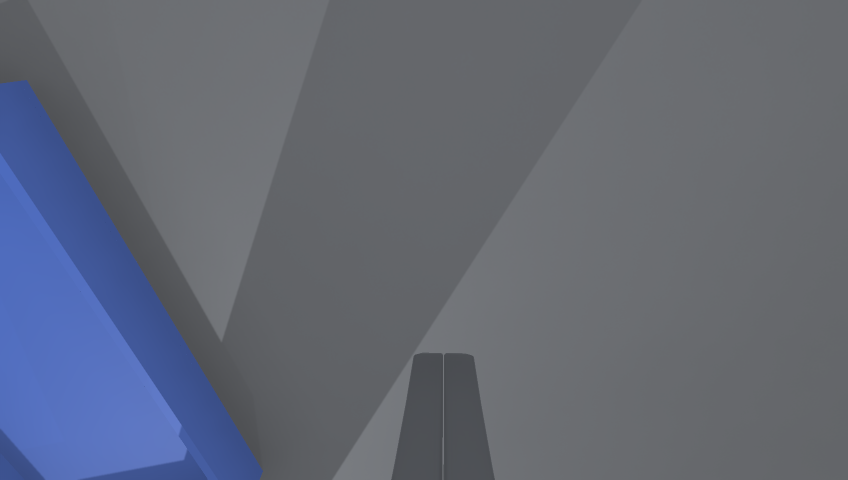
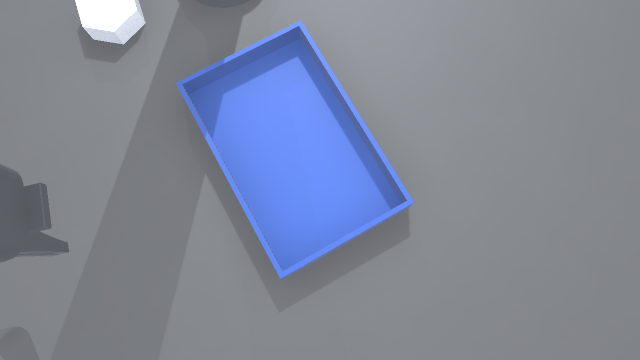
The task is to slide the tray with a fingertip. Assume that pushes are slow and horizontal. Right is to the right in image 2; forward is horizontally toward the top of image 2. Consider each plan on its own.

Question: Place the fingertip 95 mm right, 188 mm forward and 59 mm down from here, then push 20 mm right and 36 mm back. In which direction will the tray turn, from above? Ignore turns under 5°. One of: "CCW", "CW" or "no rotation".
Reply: no rotation

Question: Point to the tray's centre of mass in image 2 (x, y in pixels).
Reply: (292, 147)

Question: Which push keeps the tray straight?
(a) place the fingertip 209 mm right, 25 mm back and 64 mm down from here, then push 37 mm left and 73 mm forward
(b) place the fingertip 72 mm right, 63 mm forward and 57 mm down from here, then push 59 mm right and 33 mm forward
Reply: (a)

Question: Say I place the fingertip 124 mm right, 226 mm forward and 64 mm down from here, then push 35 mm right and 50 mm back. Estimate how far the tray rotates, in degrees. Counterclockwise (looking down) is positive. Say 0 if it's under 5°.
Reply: -8

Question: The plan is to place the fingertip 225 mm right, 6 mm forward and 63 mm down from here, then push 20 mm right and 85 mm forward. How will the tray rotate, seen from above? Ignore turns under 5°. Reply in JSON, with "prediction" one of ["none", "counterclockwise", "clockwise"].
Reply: {"prediction": "counterclockwise"}
